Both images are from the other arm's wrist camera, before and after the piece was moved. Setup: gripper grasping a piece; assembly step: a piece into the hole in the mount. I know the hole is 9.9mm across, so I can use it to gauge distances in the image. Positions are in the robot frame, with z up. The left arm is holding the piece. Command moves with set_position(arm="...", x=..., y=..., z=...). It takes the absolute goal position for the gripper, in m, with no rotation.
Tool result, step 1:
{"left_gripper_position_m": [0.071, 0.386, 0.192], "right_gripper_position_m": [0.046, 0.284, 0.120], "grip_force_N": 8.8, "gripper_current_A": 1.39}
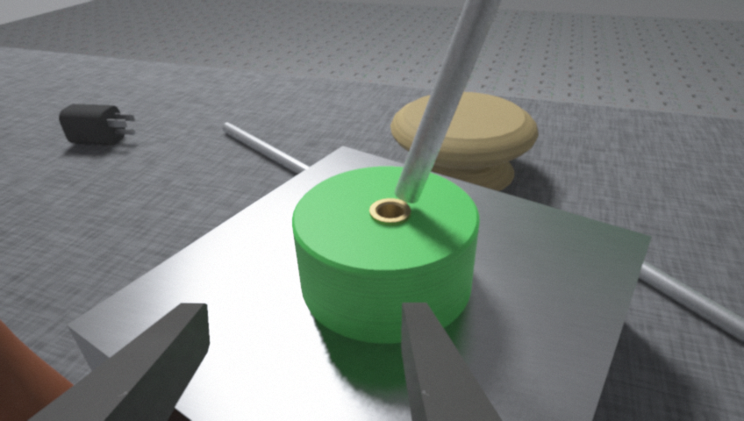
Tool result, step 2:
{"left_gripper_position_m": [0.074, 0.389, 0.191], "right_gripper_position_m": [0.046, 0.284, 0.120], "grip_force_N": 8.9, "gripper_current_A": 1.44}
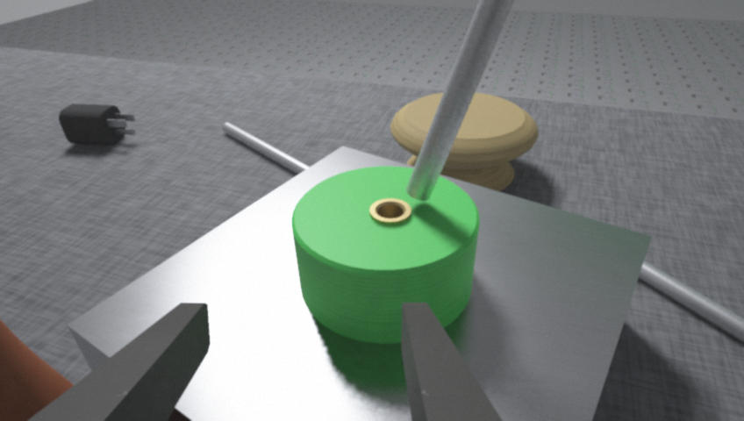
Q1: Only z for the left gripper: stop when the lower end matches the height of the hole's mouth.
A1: set_position(arm="left", x=0.074, y=0.389, z=0.188)

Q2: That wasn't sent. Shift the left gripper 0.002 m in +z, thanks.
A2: set_position(arm="left", x=0.074, y=0.389, z=0.193)
